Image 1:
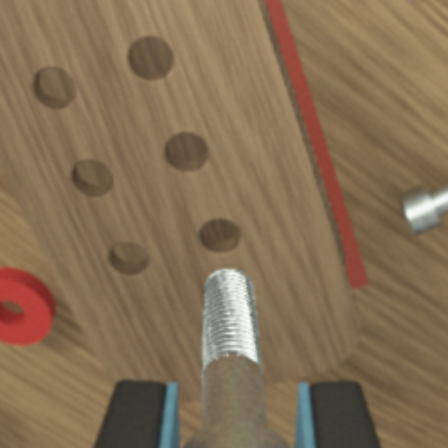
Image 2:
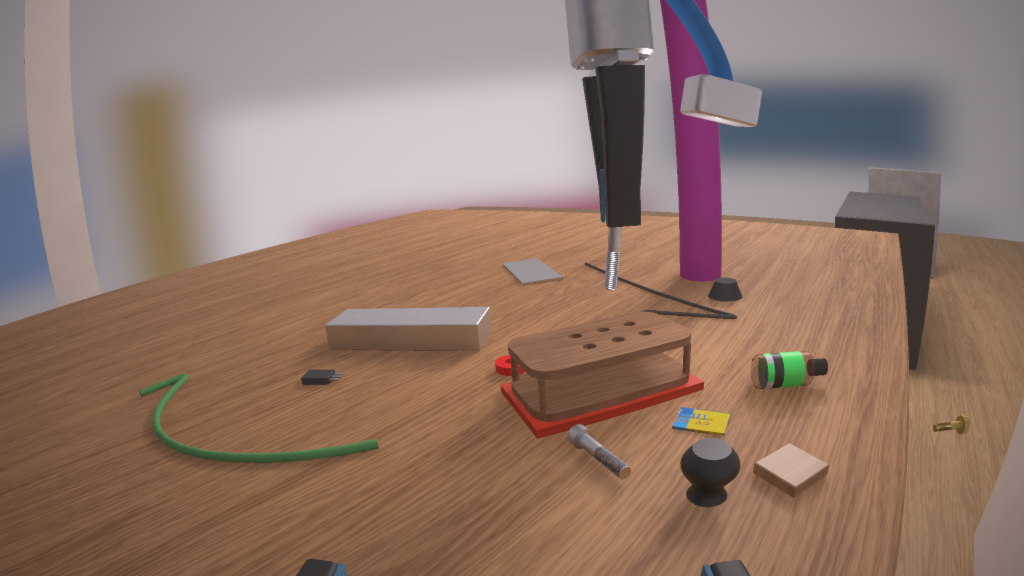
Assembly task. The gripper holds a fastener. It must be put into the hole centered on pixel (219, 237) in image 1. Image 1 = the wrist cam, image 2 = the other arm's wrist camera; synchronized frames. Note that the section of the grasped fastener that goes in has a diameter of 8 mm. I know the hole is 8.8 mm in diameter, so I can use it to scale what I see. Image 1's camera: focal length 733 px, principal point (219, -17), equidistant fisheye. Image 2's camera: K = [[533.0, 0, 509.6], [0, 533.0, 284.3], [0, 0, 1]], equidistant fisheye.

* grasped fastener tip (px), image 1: (228, 288)
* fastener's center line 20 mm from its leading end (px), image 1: (231, 360)
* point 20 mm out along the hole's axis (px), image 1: (217, 293)
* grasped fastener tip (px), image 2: (610, 288)
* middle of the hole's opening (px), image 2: (589, 345)
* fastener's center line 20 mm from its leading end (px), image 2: (613, 256)
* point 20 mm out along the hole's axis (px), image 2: (588, 315)
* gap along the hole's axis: 37.1 mm
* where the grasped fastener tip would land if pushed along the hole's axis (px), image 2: (611, 345)
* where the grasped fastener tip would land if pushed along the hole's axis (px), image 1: (231, 180)
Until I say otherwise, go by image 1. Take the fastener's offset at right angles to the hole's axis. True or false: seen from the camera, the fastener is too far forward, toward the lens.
True
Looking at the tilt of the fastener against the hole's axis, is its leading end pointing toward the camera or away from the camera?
away
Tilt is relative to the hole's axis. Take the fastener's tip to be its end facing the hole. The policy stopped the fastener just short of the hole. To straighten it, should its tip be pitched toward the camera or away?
Its tip should be pitched toward the camera.
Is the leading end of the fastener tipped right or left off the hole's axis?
left
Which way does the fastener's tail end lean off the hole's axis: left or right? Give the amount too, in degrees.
2 degrees right
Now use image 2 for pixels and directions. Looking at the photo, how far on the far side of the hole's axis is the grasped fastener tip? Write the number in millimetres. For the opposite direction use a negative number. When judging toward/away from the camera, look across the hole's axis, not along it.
-0.1
